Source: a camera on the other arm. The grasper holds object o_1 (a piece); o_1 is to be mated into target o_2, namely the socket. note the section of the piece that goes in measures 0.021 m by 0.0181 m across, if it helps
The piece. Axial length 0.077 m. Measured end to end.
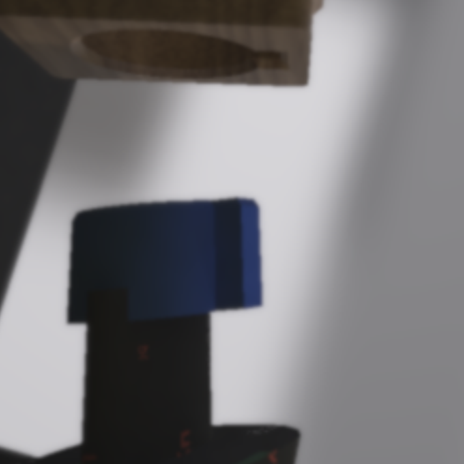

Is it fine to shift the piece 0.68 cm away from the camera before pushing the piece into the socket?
No. That move goes the wrong way. Swing the piece's rear end 6 degrees left, pivoting on its leading end. Roll it 22 degrees clockwise, as seen from its rear end. Move the piece 0.68 cm toward the camera. Then slide it straight in.
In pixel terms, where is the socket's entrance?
x=168, y=56
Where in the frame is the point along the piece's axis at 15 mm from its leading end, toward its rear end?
x=153, y=357
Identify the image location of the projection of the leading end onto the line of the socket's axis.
x=151, y=202
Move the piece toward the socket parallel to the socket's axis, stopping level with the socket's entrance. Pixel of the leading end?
x=171, y=70
